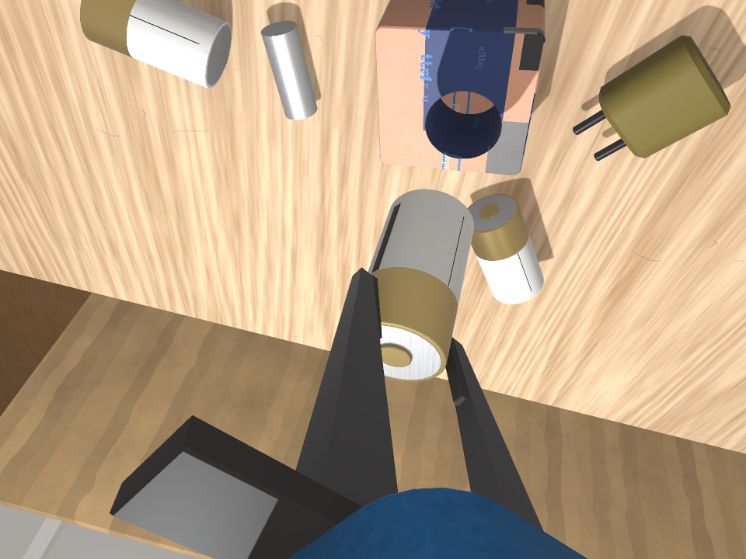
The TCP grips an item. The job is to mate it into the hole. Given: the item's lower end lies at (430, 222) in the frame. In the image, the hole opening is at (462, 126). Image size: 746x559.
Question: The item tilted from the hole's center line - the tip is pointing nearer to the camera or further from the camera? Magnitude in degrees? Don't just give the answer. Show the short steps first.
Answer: If it were straight, the item would be seen about 42° from end-on
It's seen about 45° from end-on
Its rear end leans 45 - 42 = 3° further from the camera, so its tip points nearer to the camera
=> 3° nearer

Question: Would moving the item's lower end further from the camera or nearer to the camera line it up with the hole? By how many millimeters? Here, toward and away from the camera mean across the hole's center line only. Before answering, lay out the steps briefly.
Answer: Tip at (430, 222), hole at (462, 126)
Gap along the axis ≈ 58.6 mm
Pushed straight in, it lands at (448, 137)
Its miss has a component of 13.2 px further from the camera
Scale that way ≈ 1.96 px/mm
Offset = 13.2 / 1.96 = 6.7 mm
=> 6.7 mm nearer

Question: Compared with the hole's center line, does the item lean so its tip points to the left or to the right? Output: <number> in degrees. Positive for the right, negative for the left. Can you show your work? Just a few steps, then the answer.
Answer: Tip at (430, 222)
50 mm back along its center line: (402, 326)
If it were straight, that would be at (409, 323)
The difference has a component of 7.3 px to the left
At about 3.09 px/mm, that's 7.3 / 3.09 = 2.4 mm
Its rear end leans asin(2.4 / 50) = 3° that way, so its tip points to the right
=> 3

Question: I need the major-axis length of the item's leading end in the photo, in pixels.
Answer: 86

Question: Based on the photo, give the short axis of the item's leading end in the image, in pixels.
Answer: 62

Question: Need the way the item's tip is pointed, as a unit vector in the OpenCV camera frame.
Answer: [0.25, -0.75, 0.61]

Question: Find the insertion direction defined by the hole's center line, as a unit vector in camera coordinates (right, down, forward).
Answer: [0.21, -0.73, 0.66]

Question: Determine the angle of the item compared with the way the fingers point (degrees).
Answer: 25

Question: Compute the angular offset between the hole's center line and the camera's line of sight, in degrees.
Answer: 32

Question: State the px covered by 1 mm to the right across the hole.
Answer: 2.3
